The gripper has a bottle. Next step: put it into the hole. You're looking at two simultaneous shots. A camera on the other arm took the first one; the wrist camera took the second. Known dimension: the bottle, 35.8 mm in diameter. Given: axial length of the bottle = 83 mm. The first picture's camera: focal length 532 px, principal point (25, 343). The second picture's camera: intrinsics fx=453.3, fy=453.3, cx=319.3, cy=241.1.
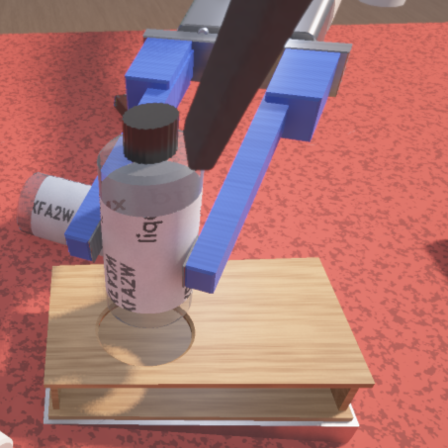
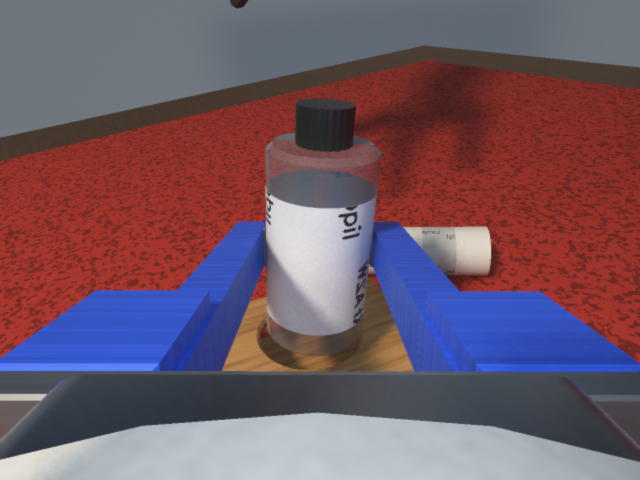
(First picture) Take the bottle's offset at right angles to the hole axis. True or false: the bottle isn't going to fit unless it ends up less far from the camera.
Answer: True
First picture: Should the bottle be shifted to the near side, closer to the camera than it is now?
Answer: Yes
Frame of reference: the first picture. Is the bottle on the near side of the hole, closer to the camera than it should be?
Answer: No
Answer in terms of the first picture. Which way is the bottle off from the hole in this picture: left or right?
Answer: right
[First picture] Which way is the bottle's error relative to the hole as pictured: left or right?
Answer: Right
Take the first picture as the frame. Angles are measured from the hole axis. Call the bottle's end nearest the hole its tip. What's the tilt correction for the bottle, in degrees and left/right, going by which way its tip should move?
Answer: 3° left
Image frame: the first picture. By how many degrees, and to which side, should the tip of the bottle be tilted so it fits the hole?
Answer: 3° to the left
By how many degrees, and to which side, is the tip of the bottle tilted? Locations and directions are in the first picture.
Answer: 3° to the right
